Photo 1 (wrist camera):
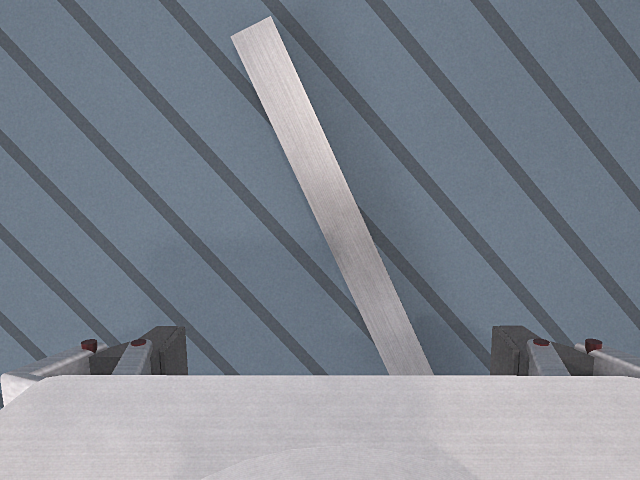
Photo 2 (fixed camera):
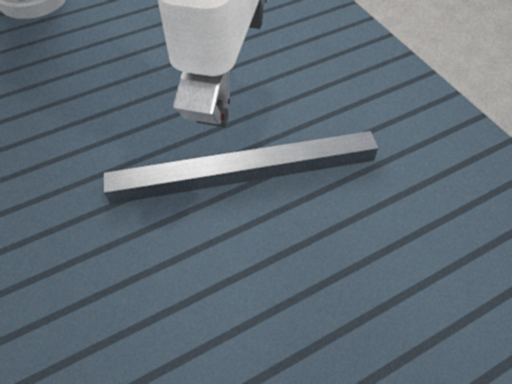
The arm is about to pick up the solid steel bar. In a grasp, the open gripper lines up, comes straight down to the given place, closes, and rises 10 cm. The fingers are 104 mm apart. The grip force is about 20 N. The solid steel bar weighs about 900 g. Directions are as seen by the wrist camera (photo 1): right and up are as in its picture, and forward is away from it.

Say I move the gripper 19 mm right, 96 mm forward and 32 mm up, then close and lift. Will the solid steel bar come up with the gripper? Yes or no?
No

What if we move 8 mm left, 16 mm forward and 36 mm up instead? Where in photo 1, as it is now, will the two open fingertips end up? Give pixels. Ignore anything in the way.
[177, 250] and [454, 248]

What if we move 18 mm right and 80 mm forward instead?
[264, 319] and [473, 318]

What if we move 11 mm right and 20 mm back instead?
[204, 369] and [548, 370]

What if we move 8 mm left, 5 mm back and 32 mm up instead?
[159, 262] and [471, 260]

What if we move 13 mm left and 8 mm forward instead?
[156, 349] and [445, 349]

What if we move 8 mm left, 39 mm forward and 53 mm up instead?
[191, 209] and [438, 207]

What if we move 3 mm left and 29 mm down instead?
[178, 438] and [481, 440]
